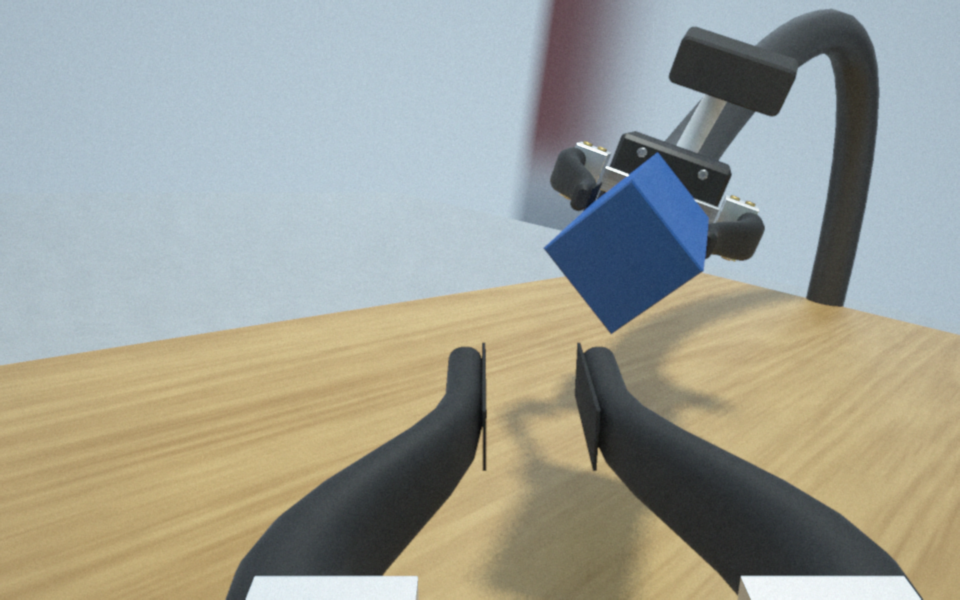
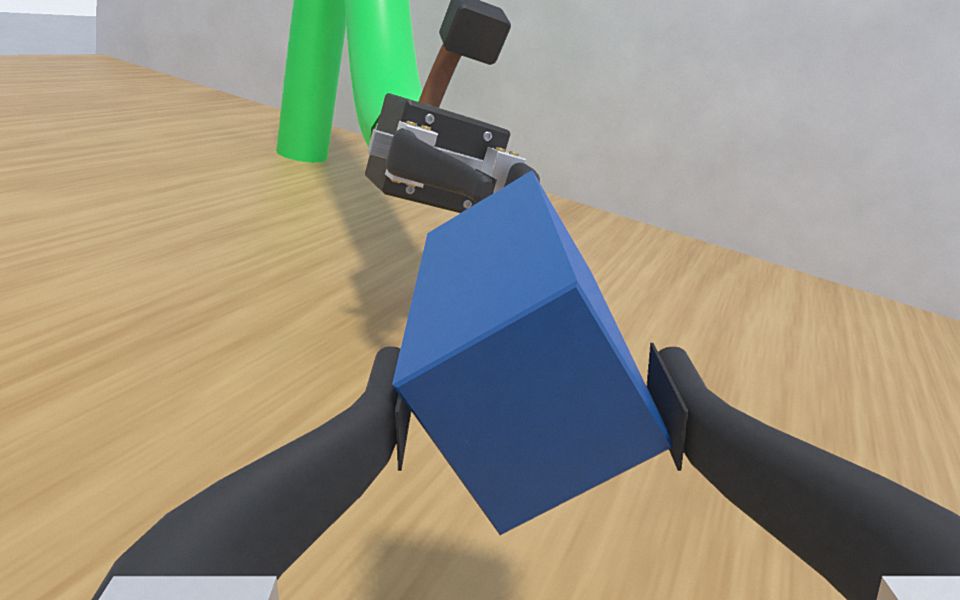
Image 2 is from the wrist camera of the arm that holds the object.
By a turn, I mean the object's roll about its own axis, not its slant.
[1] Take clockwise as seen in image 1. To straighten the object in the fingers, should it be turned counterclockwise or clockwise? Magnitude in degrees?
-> Counterclockwise, 31°
